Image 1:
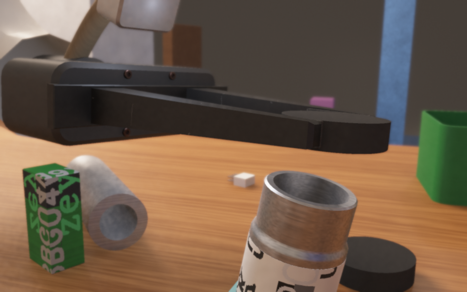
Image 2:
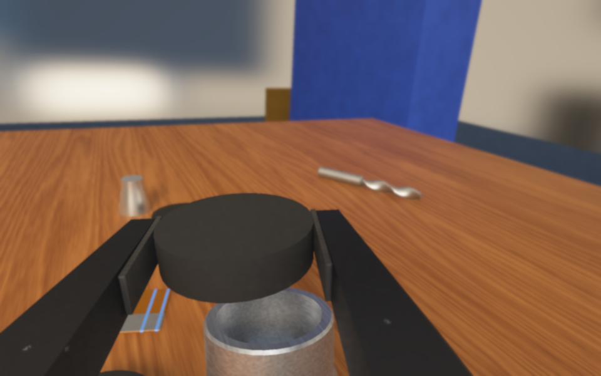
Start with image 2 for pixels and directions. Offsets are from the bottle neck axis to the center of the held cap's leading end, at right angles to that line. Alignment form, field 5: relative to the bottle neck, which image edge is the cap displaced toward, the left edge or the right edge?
Left edge
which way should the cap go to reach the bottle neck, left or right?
right
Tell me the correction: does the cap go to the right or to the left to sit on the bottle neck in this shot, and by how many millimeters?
To the right, 8.8 millimeters
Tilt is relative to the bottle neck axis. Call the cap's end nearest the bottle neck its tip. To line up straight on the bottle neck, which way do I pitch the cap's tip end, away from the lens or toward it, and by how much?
Toward the lens, 10°
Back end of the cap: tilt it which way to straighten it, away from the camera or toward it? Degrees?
Away from the camera, 10°
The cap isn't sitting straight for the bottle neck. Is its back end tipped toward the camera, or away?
Toward
